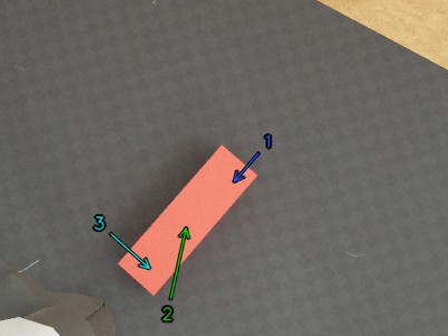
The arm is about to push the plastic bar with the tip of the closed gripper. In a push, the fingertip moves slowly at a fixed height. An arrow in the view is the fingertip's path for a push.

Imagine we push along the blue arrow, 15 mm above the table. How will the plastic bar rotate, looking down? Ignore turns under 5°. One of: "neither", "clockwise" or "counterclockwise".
neither
